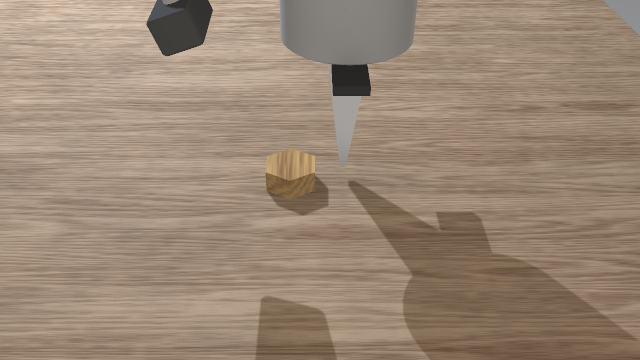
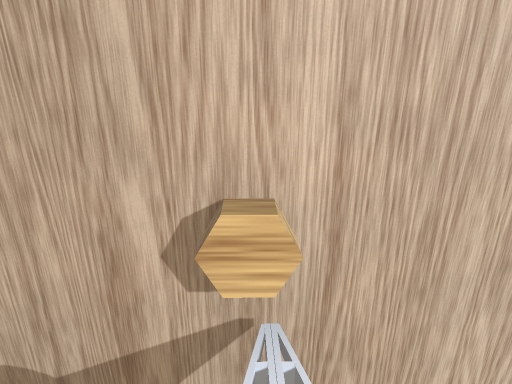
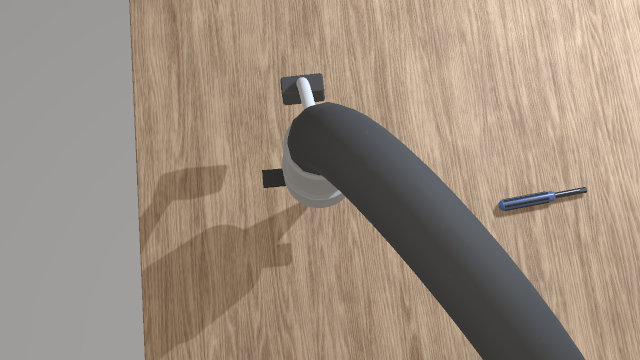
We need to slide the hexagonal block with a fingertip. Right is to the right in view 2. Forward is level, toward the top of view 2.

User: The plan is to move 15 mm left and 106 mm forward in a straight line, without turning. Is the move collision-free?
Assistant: No.
